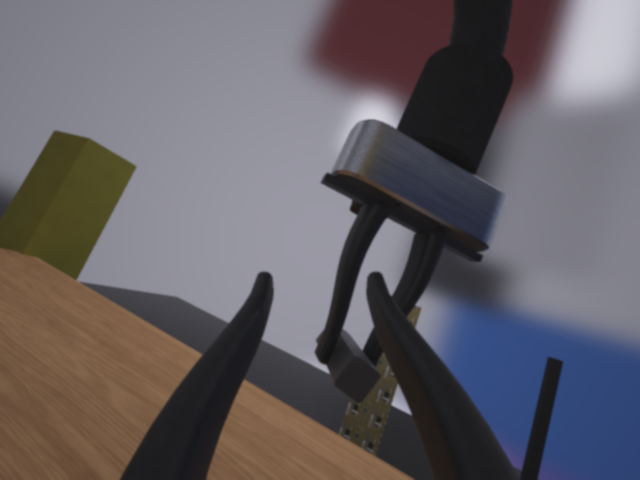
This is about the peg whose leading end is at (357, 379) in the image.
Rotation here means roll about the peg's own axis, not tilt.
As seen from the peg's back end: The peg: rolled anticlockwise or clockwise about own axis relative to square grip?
anticlockwise
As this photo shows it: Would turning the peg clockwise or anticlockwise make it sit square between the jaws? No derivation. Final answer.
anticlockwise
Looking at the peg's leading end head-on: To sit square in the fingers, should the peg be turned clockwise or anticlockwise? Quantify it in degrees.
anticlockwise, 14°
